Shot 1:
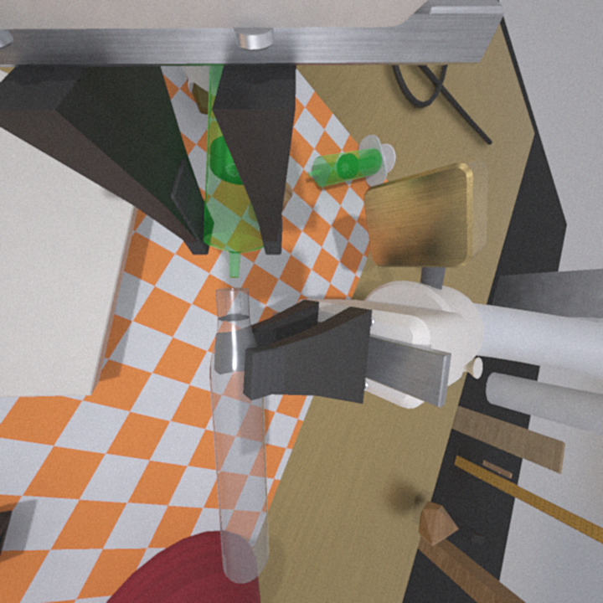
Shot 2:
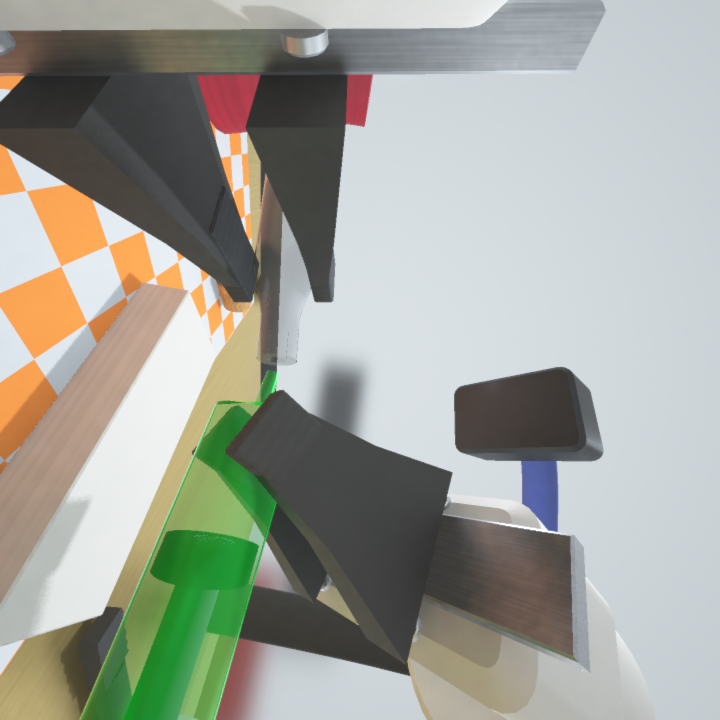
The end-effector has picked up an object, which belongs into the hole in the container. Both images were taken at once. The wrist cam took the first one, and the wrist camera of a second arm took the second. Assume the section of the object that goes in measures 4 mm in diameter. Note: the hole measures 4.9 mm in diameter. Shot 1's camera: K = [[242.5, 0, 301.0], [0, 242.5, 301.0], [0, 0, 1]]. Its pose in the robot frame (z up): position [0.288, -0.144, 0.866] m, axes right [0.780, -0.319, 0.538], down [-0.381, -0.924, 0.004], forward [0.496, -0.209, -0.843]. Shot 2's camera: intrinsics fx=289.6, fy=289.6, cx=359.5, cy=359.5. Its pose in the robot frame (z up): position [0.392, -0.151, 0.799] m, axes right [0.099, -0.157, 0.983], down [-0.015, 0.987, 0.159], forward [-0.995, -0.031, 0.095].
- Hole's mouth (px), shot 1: [232, 289]
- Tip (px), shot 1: [234, 277]
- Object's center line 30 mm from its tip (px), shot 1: [236, 192]
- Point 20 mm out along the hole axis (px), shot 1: [229, 228]
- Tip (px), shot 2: [273, 373]
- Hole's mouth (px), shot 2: [276, 360]
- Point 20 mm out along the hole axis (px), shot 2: [269, 435]
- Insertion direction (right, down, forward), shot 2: [0.00, -0.95, 0.31]
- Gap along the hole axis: 4 mm
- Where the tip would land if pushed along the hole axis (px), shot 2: [274, 358]
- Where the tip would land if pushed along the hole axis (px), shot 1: [234, 289]

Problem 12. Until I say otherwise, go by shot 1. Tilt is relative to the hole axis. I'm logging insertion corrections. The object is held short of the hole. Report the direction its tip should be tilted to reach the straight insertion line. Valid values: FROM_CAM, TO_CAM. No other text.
FROM_CAM

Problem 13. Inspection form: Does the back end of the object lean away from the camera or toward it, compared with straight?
The back end leans 13° away from the camera.

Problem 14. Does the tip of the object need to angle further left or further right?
Further right

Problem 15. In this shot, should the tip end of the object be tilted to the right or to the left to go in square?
It should be tilted to the right.

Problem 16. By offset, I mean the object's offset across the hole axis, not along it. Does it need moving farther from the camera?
No.

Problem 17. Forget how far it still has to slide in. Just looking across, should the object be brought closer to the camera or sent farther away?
closer

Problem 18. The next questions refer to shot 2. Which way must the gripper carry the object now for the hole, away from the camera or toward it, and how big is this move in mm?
Away from the camera, 1 mm.

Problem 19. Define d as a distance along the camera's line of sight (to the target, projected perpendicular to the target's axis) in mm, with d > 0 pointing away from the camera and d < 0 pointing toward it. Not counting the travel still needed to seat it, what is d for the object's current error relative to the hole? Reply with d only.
-1
